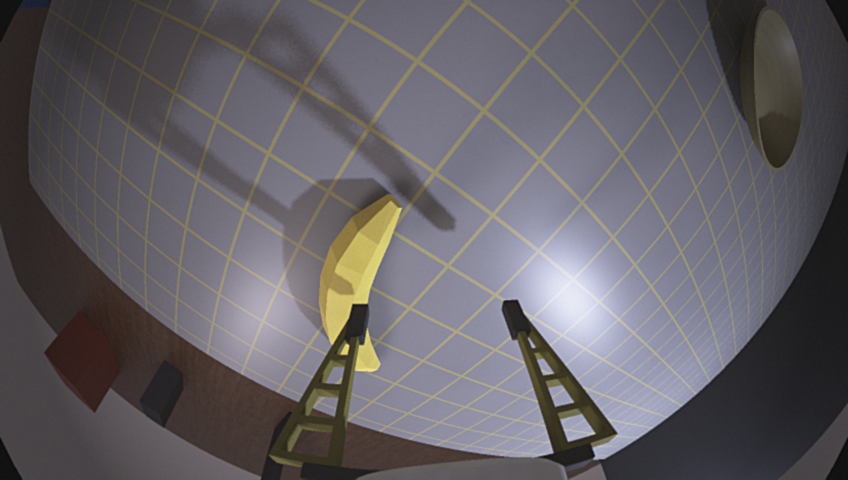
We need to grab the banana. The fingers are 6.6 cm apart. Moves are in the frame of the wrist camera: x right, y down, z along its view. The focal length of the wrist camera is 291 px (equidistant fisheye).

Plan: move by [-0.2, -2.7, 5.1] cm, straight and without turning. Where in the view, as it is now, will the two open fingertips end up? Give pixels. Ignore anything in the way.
[380, 250] and [480, 248]

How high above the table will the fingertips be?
-2.7 cm

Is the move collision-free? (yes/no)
no

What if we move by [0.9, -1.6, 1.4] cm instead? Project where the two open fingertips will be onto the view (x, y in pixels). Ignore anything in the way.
[390, 273] and [511, 271]

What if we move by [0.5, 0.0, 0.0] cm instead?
[378, 308] and [510, 304]

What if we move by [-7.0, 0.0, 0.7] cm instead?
[255, 298] and [365, 302]

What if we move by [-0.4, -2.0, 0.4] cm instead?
[361, 267] and [492, 265]

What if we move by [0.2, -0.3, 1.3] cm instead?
[377, 296] and [499, 293]

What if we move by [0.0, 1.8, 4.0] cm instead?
[382, 321] and [485, 319]
